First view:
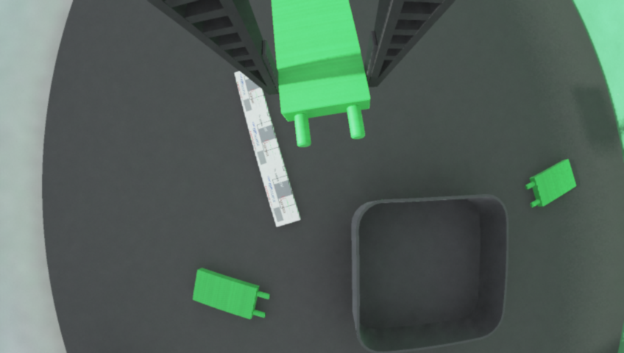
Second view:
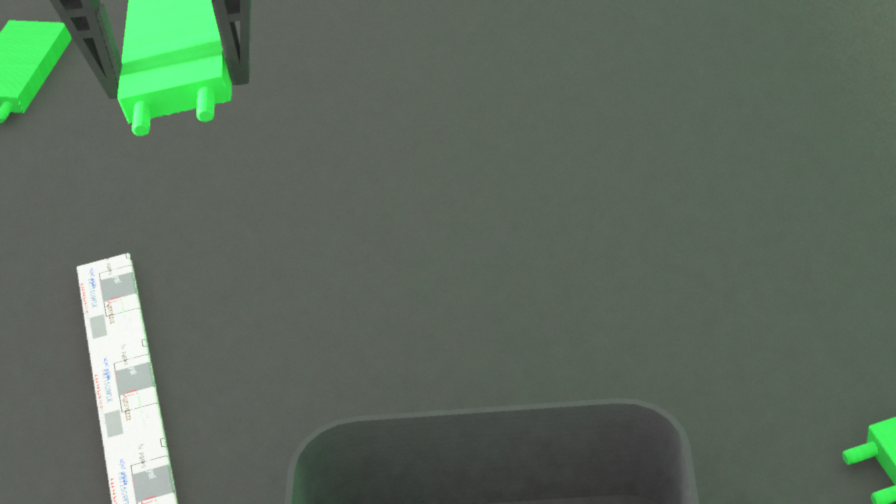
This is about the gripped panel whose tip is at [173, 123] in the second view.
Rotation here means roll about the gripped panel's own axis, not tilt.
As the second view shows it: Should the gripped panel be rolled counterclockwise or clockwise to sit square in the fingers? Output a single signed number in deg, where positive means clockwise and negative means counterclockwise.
5
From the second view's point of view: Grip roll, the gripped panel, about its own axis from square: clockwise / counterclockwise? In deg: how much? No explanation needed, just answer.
Counterclockwise, 5 degrees
